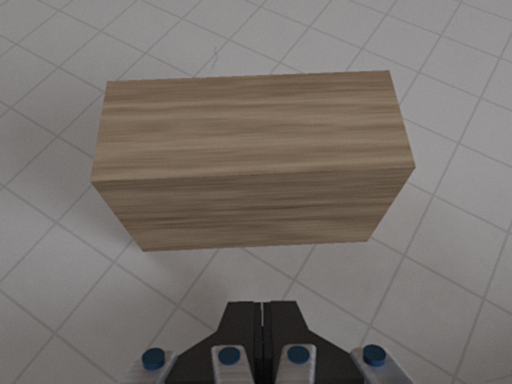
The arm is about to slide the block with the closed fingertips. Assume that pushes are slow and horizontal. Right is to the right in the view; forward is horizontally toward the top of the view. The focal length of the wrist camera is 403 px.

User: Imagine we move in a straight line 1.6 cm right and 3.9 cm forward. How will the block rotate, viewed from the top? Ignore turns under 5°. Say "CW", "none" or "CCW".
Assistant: CCW

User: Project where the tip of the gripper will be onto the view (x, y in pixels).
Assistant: (314, 199)

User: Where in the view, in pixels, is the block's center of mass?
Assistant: (252, 170)

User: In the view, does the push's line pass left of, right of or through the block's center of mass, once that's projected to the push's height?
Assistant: Right of it
